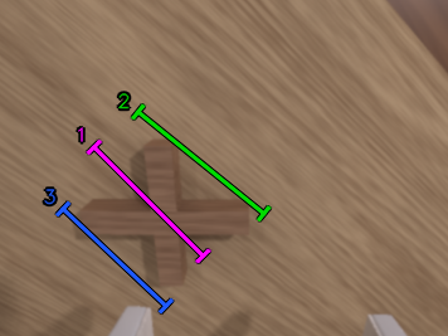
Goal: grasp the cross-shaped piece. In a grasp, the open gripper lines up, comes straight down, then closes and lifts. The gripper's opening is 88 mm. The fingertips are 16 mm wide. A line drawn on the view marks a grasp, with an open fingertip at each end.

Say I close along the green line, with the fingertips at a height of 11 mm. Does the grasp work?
No.
